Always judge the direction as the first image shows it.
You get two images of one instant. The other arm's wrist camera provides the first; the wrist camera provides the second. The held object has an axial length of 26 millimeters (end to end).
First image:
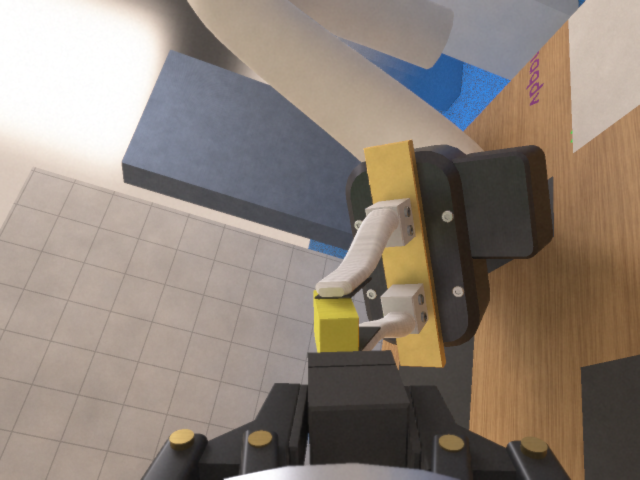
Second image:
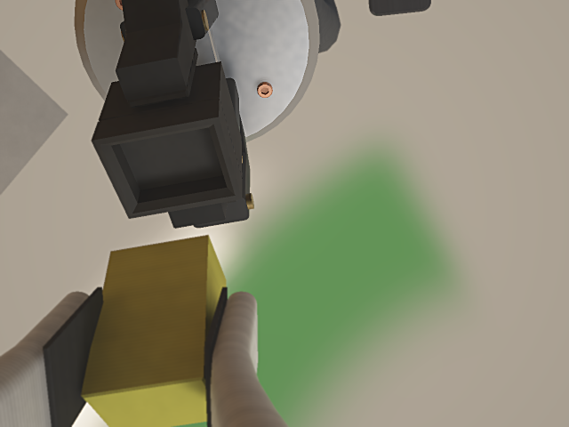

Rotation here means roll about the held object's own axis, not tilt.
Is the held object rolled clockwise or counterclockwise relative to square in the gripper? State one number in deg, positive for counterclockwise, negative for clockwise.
-10
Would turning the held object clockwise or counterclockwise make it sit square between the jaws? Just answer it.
counterclockwise
